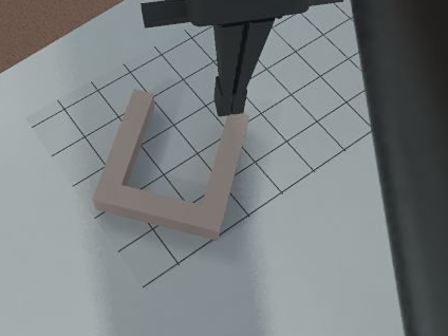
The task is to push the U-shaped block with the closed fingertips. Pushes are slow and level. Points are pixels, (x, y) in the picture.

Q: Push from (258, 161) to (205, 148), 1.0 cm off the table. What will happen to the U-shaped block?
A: It slides, and turns counterclockwise by about 20° (seen from above).
